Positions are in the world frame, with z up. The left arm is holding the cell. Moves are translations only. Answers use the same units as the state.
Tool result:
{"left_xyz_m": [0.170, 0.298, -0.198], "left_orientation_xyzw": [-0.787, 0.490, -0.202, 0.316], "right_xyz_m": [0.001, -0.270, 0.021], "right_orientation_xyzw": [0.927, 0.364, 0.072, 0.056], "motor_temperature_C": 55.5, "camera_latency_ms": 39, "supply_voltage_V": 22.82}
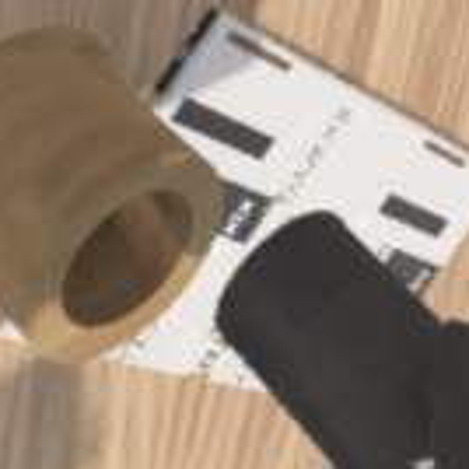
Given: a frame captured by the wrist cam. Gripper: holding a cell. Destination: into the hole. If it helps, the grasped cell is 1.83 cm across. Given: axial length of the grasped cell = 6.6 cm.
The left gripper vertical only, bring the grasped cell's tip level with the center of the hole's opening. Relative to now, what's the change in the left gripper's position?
[0.000, 0.000, -0.013]
